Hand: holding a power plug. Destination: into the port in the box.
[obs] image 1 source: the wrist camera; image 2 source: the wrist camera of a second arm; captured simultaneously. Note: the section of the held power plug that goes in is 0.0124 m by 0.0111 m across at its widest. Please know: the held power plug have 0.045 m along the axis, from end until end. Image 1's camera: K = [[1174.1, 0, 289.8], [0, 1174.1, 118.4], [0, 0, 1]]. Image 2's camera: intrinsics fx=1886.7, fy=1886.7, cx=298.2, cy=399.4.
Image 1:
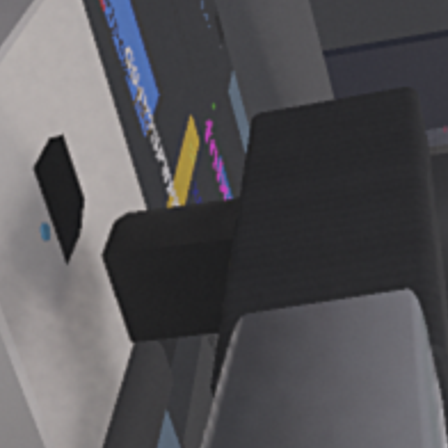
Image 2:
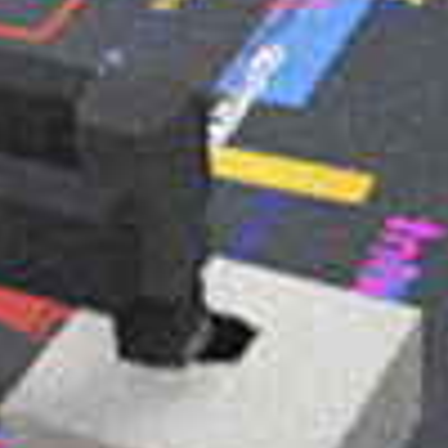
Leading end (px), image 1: [124, 270]
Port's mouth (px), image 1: [62, 191]
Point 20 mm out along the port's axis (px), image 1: [230, 165]
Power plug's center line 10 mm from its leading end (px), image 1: [208, 260]
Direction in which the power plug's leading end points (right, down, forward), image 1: [-0.98, 0.14, 0.16]
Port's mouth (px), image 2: [217, 339]
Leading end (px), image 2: [167, 343]
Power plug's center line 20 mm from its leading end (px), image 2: [153, 242]
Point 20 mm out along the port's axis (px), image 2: [208, 240]
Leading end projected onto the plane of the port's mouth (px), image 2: [170, 370]
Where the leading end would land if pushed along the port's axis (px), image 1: [79, 276]
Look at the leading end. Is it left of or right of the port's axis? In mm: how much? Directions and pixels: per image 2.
8 mm left
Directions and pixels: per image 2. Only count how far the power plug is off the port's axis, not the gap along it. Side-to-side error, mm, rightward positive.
-8 mm
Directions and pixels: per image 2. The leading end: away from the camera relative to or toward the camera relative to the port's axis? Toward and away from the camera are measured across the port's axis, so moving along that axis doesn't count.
Toward
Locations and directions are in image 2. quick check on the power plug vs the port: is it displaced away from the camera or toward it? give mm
toward the camera, 6 mm
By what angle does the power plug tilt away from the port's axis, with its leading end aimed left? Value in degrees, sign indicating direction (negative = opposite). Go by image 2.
-1.2
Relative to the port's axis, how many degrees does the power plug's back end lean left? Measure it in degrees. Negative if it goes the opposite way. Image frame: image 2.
1.2
